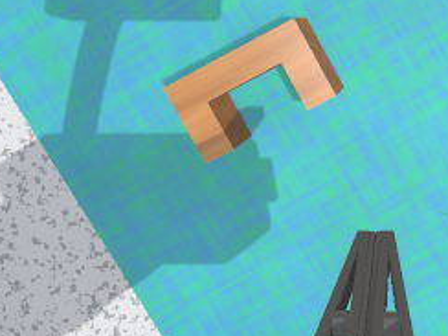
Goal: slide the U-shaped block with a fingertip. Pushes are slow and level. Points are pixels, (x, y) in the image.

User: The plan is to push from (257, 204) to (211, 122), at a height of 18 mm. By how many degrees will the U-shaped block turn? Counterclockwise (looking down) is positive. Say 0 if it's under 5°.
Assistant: -19
